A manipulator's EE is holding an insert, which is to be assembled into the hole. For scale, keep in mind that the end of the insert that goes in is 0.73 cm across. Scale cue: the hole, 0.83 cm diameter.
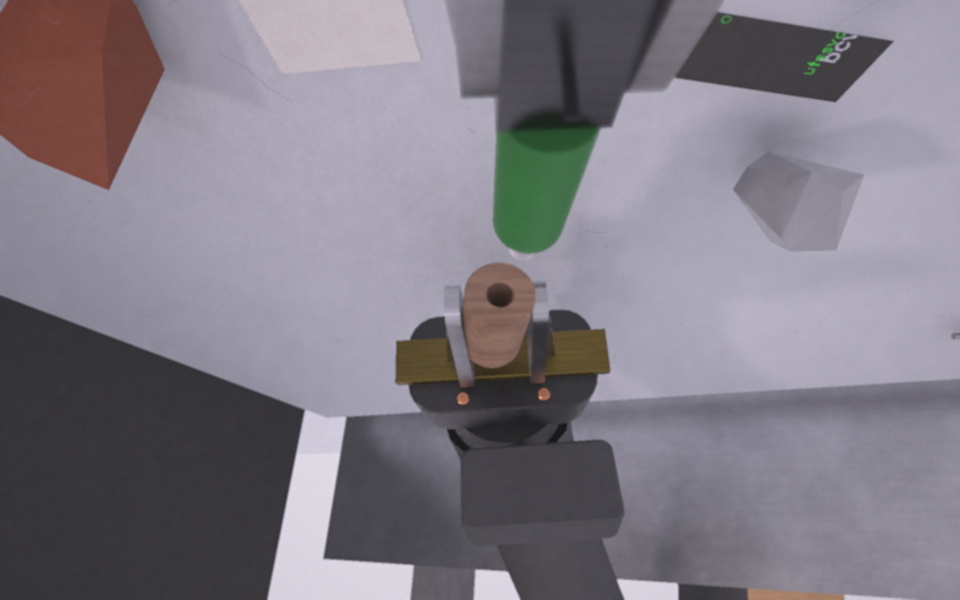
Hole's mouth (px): [500, 294]
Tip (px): [522, 247]
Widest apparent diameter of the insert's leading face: 28 px
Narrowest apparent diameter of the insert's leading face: 26 px
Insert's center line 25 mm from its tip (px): [530, 207]
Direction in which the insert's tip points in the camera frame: [0.01, 0.25, 0.97]
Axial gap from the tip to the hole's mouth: 27 mm
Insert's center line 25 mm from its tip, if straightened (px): [536, 192]
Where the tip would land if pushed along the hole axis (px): [512, 290]

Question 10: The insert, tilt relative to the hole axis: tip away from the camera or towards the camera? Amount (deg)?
8.8° away

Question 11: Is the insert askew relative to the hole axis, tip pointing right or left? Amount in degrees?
1.0° right

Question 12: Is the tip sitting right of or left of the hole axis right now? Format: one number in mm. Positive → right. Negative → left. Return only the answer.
3

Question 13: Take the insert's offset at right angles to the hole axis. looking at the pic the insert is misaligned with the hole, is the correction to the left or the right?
to the left

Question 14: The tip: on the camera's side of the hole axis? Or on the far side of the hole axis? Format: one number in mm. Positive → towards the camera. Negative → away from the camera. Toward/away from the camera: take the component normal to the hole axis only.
-2
